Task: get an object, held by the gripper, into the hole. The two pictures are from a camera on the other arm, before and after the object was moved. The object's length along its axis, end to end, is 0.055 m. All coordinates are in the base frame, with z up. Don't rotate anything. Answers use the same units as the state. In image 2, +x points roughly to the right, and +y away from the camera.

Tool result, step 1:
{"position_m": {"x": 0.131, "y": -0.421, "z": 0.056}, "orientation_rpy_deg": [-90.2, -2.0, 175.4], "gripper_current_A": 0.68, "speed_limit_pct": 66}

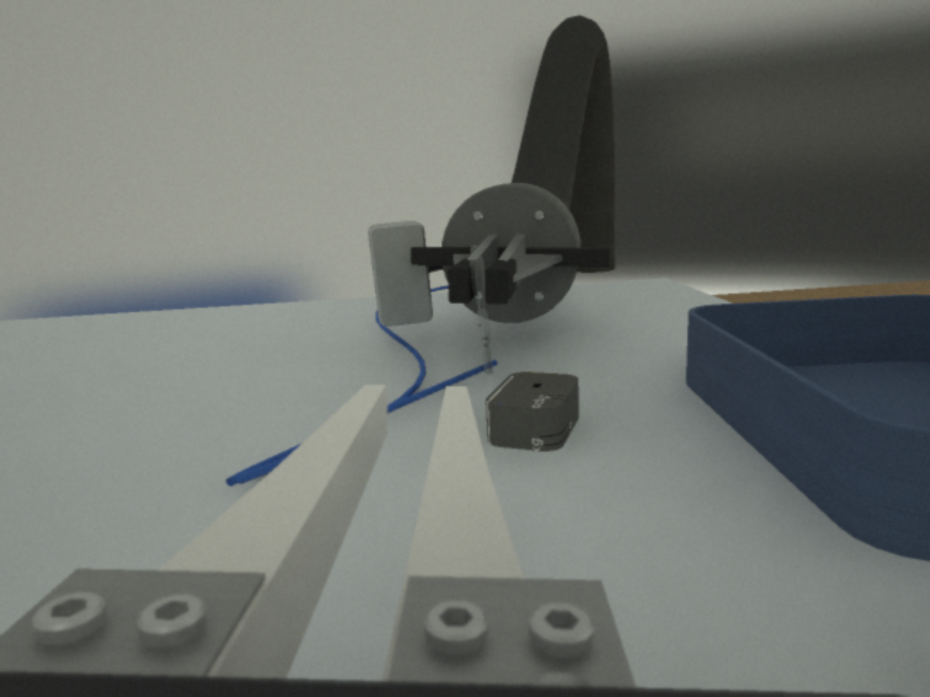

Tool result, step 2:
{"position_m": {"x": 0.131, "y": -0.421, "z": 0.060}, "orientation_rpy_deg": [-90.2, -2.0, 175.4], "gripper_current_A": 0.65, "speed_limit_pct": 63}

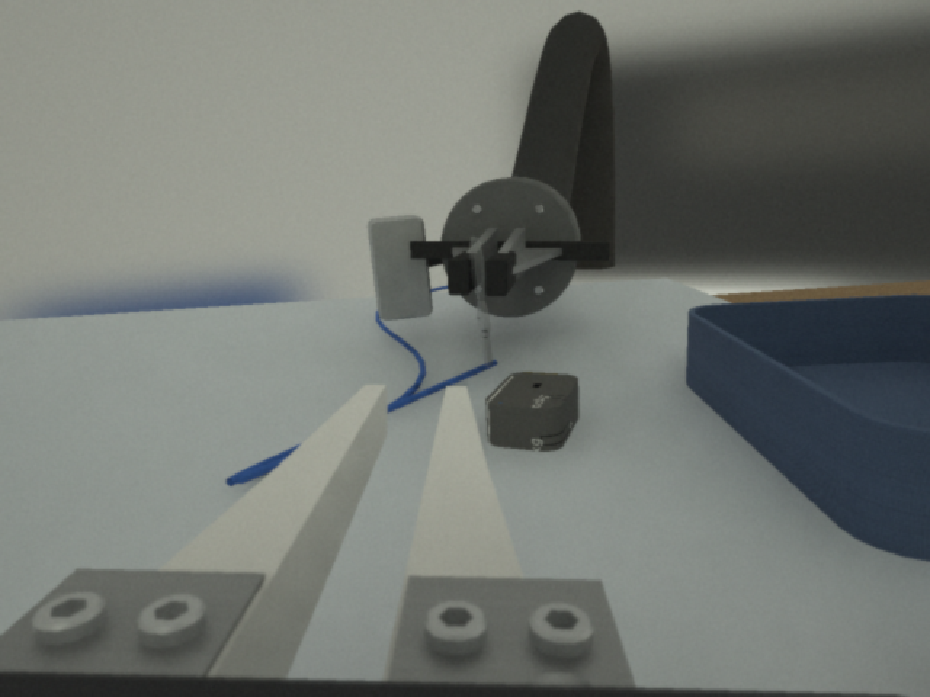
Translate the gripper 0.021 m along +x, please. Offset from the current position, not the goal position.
{"x": 0.021, "y": 0.000, "z": 0.000}
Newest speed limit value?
63%
